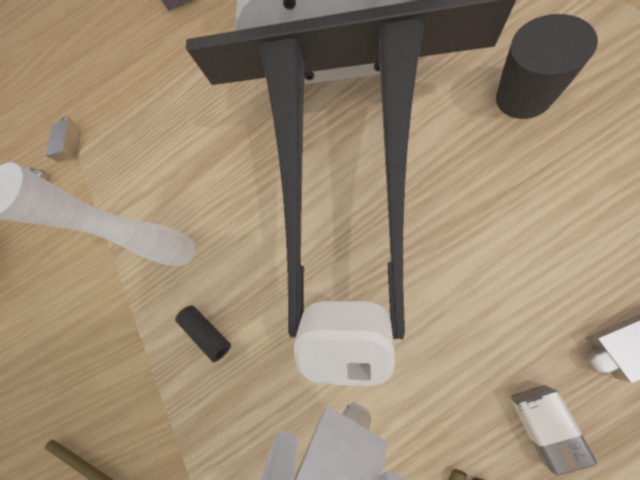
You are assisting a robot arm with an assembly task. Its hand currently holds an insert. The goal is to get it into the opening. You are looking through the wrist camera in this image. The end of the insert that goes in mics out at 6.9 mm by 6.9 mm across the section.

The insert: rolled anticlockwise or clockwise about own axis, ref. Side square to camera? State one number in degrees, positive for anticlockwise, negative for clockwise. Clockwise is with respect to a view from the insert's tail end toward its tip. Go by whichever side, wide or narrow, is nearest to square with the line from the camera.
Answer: -9
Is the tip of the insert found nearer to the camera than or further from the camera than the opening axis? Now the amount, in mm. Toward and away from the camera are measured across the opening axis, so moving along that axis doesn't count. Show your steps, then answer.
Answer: Tip at (357,410), opening at (358,371)
Gap along the axis ≈ 12.6 mm
Pushed straight in, it lands at (358,371)
Its miss has a component of 0.1 px nearer to the camera
Scale that way ≈ 2.44 px/mm
Offset = 0.1 / 2.44 = 0.0 mm
=> 0.0 mm
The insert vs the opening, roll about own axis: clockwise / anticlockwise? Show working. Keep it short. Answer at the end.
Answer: Across its tip, its midline runs from (350,405) to (365,414)
Matched to the opening, that would run from (349,407) to (366,412)
So it's rolled about 24° clockwise
=> Clockwise
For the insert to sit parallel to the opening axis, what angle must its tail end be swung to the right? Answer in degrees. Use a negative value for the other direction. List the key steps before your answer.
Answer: Tip at (357,410)
10 mm back along its center line: (346,446)
If it were straight, that would be at (357,449)
The difference has a component of 10.9 px to the left
At about 4.29 px/mm, that's 10.9 / 4.29 = 2.5 mm
Its tail end leans asin(2.5 / 10) = 14° that way, so its tip points to the right
=> 14
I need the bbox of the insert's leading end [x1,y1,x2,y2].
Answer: [347, 400, 368, 419]
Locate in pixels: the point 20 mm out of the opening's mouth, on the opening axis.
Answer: (357,438)
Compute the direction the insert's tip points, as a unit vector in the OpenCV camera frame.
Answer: [0.39, -0.41, 0.83]
